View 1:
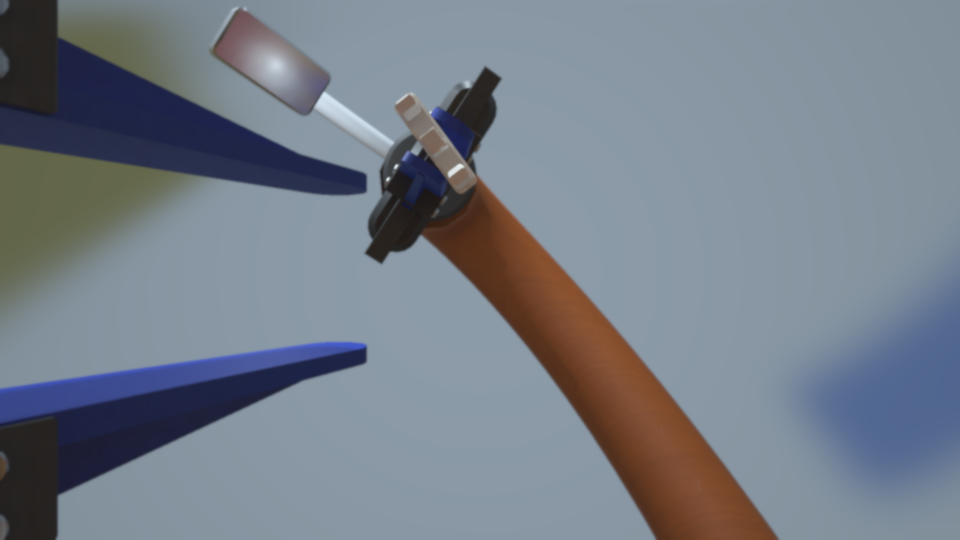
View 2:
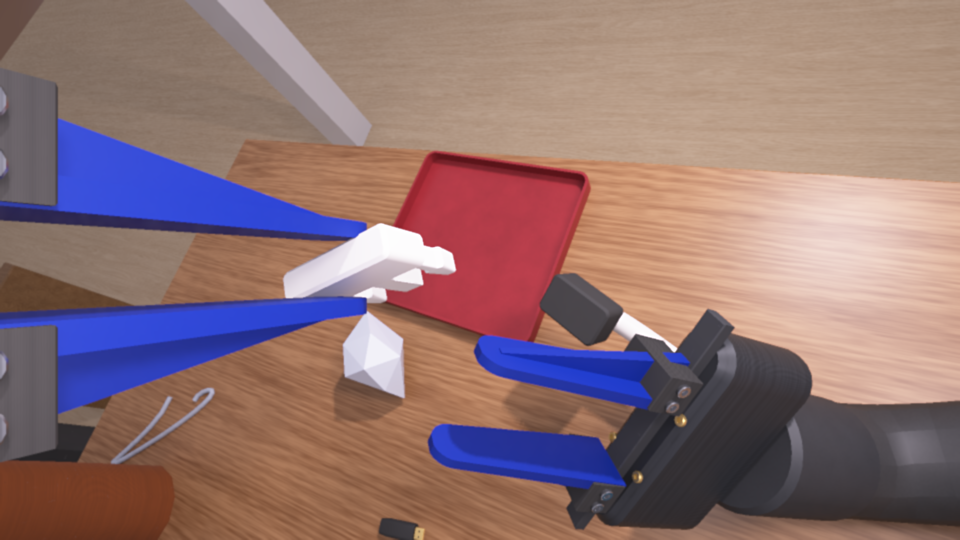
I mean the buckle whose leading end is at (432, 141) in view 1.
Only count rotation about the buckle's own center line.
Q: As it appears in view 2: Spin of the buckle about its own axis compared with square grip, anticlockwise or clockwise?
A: Anticlockwise
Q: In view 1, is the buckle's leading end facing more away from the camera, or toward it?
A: Toward
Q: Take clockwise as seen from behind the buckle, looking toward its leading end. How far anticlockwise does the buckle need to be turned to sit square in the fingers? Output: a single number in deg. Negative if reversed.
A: -20
